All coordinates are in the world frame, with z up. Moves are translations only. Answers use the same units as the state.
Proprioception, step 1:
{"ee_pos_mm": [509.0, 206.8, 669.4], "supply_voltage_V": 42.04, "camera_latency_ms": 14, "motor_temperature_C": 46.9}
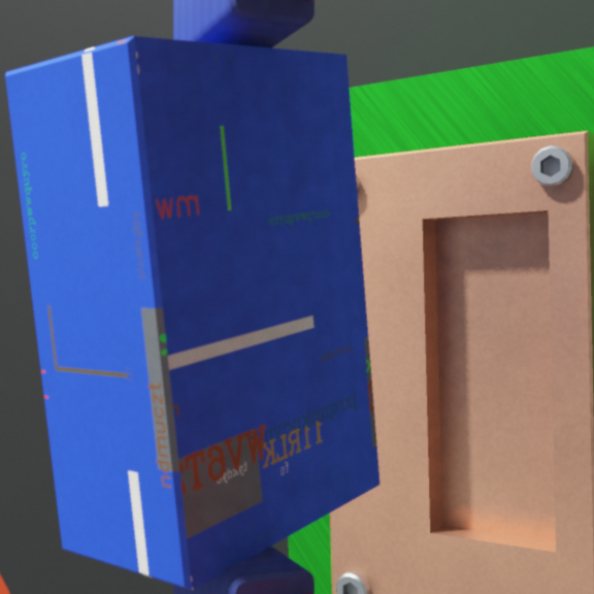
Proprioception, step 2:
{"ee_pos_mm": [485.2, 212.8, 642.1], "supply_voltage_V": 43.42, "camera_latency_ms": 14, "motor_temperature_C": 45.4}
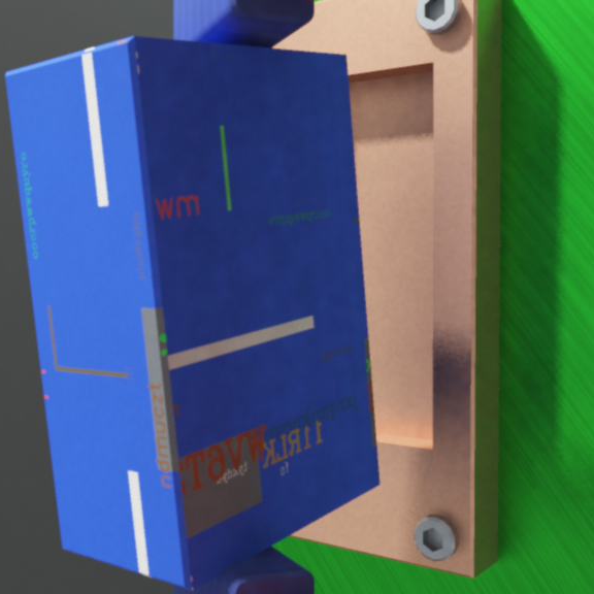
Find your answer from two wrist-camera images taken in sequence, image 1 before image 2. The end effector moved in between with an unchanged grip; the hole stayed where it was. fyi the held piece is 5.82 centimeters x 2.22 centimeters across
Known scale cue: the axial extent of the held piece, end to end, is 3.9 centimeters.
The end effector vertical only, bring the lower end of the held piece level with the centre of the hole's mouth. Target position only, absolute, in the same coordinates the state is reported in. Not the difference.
[485.2, 212.8, 622.5]
